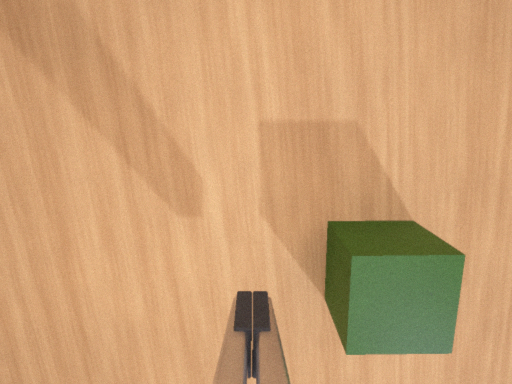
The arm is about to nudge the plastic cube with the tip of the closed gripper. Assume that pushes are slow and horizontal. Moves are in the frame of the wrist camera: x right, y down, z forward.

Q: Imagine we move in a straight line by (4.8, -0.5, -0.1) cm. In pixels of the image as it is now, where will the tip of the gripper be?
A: (384, 299)

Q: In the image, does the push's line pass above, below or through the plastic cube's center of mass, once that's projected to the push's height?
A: Through it

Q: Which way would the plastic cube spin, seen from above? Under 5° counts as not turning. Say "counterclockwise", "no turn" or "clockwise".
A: no turn
